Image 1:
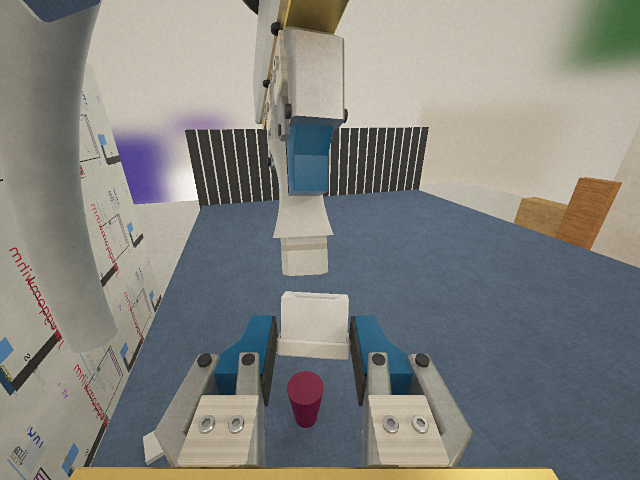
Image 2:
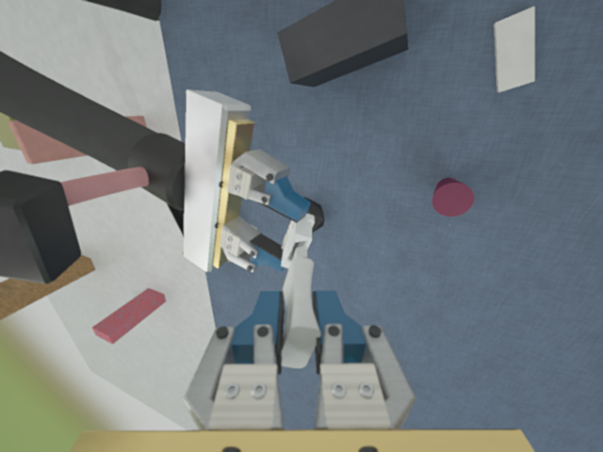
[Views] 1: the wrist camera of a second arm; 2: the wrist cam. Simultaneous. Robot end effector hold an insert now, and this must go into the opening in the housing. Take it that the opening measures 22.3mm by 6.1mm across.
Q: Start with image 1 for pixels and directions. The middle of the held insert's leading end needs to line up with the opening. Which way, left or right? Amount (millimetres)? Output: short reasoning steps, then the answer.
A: Tip at (305, 274), opening at (315, 296)
Gap along the axis ≈ 9.5 mm
Pushed straight in, it lands at (304, 295)
Its miss has a component of 11.0 px left
Scale that way ≈ 2.26 px/mm
Offset = 11.0 / 2.26 = 4.9 mm
Answer: right, 4.9 mm
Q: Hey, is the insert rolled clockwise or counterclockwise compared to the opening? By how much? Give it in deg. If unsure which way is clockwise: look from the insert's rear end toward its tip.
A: counterclockwise, 5°
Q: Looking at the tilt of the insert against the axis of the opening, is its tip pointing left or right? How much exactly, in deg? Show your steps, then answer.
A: Tip at (305, 274)
30 mm back along its center line: (301, 206)
If it were straight, that would be at (307, 205)
The difference has a component of 6.0 px left
At about 2.29 px/mm, that's 6.0 / 2.29 = 2.6 mm
Its rear end leans asin(2.6 / 30) = 5° that way, so its tip points right
Answer: right, 5°
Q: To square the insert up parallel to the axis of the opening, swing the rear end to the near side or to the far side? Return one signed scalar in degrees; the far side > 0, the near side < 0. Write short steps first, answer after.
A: If it were straight, the insert would be seen about 80° from end-on
It's seen about 82° from end-on
Its rear end leans 82 - 80 = 2° to the far side, so its tip points to the near side
Answer: -2
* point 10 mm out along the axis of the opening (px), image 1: (316, 273)
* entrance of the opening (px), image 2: (295, 253)
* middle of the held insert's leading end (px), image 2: (297, 257)
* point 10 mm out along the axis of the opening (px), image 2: (295, 264)
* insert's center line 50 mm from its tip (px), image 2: (298, 332)
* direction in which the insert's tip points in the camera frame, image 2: [0.00, -0.51, 0.86]
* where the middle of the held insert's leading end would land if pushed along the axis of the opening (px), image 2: (298, 247)
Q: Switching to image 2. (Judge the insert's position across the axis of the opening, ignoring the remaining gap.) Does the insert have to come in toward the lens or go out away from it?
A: out
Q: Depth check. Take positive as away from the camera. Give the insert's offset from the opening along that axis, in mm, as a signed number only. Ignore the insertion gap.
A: -4.7
